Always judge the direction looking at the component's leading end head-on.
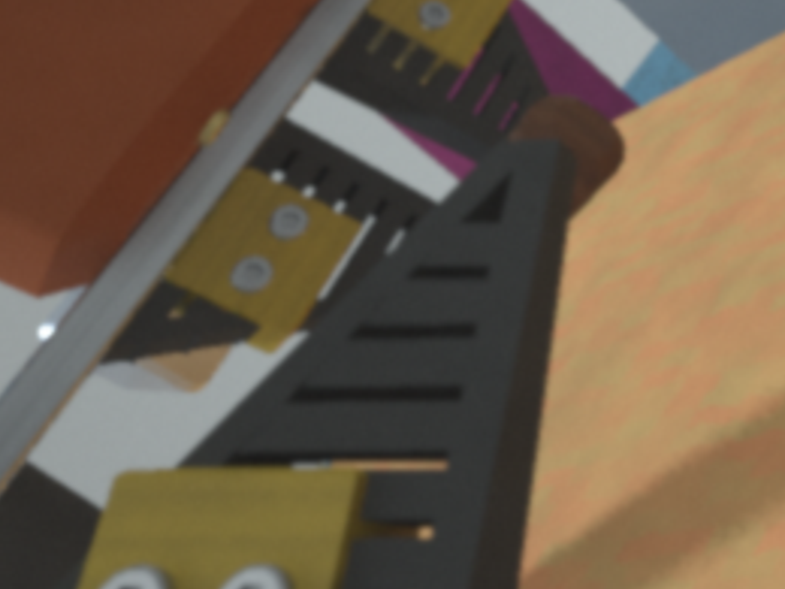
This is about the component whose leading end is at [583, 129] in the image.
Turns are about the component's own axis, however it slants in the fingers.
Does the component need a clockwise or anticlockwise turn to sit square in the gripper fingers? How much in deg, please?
Anticlockwise, 9°

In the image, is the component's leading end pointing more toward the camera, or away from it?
Toward

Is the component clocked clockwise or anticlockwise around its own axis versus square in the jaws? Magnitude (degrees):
Clockwise, 9°
